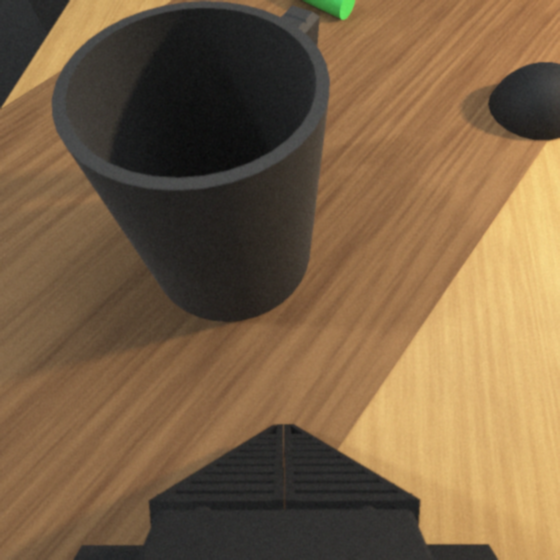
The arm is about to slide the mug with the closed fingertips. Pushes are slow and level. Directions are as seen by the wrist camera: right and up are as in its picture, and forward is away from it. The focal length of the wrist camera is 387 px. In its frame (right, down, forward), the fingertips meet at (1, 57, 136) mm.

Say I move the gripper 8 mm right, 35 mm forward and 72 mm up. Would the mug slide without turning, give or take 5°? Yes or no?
No
